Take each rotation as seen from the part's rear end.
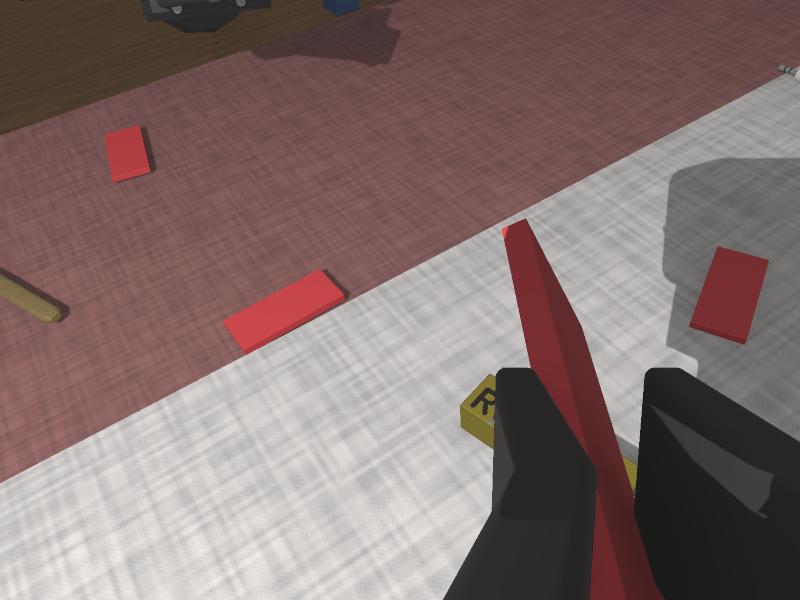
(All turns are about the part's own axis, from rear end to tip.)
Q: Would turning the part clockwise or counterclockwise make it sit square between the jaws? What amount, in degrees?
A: 29° clockwise
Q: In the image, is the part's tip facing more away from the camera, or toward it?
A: Away
